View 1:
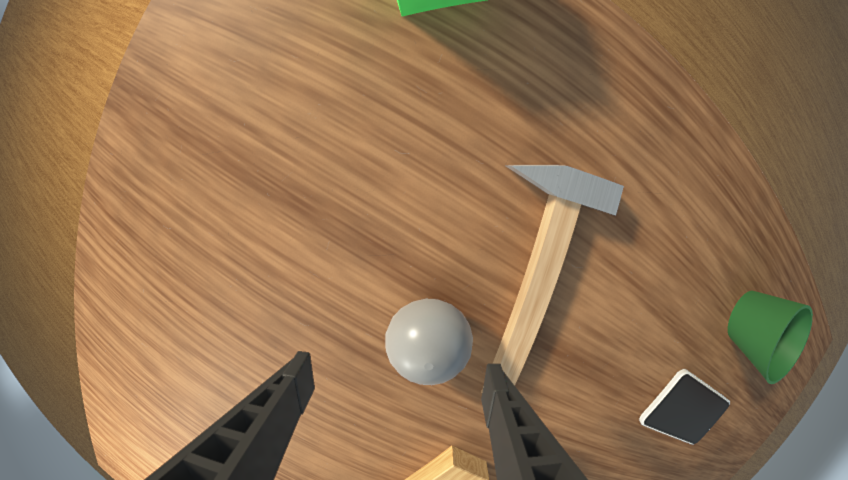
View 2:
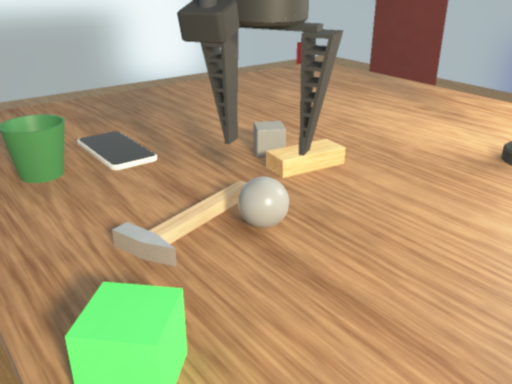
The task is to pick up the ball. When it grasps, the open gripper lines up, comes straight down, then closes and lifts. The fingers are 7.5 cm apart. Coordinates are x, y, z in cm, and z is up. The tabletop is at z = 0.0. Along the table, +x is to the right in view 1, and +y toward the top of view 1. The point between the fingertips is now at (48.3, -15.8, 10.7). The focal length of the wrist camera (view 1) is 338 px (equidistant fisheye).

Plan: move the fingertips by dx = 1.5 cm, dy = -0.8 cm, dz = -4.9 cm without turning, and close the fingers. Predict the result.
The fingers miss it, and close on air.
